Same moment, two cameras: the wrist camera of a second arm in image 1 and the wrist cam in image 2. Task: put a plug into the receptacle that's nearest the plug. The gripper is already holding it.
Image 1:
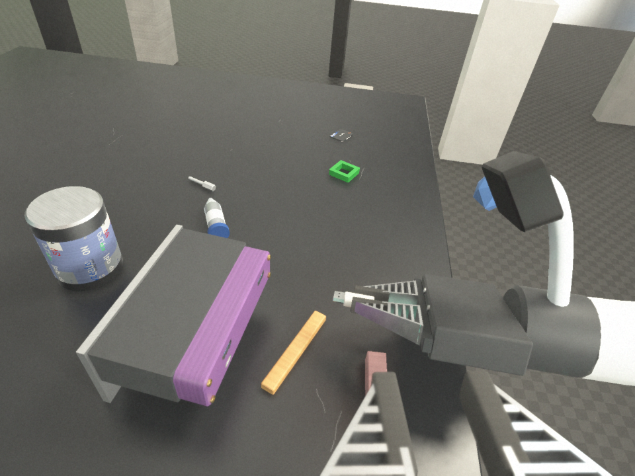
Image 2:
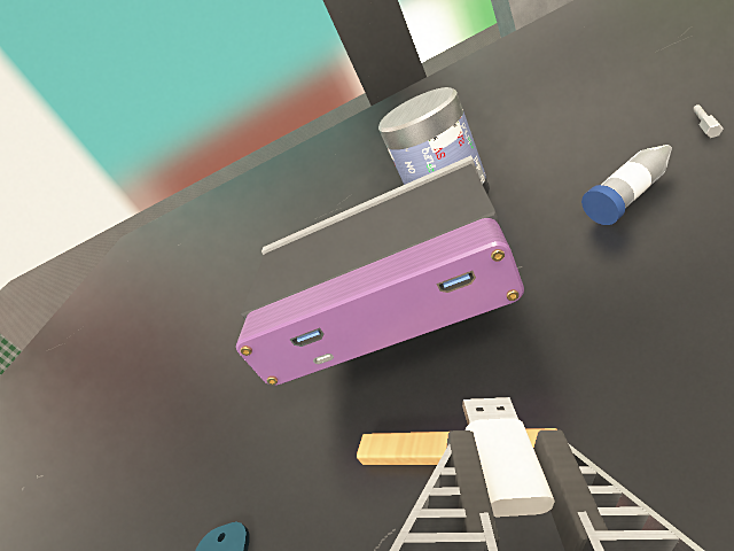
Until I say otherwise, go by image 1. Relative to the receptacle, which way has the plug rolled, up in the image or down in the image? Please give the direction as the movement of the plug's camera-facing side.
Up
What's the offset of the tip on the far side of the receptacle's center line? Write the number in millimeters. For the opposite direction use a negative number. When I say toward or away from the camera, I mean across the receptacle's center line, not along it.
-0.1
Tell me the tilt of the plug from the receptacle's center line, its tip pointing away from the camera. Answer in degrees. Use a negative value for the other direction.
-2
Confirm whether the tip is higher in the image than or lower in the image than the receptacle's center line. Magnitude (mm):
Lower, 1.1 mm
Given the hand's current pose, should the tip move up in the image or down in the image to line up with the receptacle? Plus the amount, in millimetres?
Up, 1.1 mm
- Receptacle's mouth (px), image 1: x=260, y=278
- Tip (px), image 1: x=333, y=296
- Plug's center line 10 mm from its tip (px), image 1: x=345, y=298
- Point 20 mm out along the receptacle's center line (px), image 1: x=283, y=283
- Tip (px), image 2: x=485, y=403
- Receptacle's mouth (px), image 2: x=456, y=282
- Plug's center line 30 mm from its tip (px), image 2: x=517, y=497
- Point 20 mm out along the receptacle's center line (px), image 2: x=464, y=313
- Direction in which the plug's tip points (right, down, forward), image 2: [-0.07, -0.55, 0.84]
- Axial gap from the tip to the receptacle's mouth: 62.1 mm
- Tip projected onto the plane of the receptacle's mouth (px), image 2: x=455, y=284
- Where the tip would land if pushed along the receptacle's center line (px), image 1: x=260, y=279
